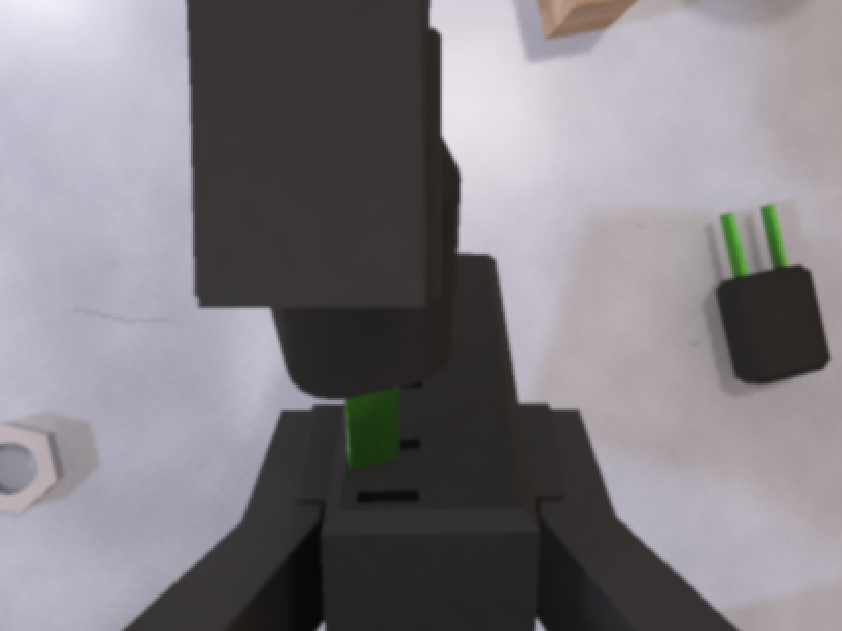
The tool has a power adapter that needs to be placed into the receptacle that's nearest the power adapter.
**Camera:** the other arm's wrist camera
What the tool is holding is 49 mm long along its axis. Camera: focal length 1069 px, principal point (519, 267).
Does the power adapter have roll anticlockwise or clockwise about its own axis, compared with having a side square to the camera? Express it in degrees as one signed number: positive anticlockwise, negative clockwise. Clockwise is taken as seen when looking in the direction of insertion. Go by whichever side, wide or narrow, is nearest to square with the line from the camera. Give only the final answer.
12
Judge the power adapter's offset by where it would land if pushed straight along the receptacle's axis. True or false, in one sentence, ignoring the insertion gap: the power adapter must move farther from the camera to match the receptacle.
False, it must not move farther from the camera.
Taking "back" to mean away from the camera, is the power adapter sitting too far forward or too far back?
too far back
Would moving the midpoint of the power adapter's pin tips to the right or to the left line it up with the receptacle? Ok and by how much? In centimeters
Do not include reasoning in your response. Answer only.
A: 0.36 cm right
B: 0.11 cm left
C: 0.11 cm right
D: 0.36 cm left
A
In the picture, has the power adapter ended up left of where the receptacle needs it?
Yes
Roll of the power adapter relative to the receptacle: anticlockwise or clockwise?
Anticlockwise
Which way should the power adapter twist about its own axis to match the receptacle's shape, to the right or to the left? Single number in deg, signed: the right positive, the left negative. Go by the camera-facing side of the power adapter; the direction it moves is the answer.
-17
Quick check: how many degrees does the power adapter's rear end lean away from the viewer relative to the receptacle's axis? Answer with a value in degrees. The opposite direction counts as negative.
-23
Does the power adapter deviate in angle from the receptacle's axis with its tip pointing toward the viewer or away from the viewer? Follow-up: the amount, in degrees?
Away, 23°
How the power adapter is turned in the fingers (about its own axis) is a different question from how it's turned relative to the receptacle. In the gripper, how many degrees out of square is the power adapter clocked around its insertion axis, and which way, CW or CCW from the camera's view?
18° CCW
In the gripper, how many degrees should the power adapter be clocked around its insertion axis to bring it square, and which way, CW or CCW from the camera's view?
18° CW
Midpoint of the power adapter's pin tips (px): (361, 423)
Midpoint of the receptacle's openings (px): (390, 469)
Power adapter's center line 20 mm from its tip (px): (356, 318)
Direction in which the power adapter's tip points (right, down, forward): [-0.07, 0.73, 0.68]
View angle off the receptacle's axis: 59°
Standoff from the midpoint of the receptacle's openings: 0.34 cm
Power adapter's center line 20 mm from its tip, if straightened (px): (358, 282)
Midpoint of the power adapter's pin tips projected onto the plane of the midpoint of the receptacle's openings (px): (361, 446)
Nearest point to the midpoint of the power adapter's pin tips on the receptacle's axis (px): (390, 446)
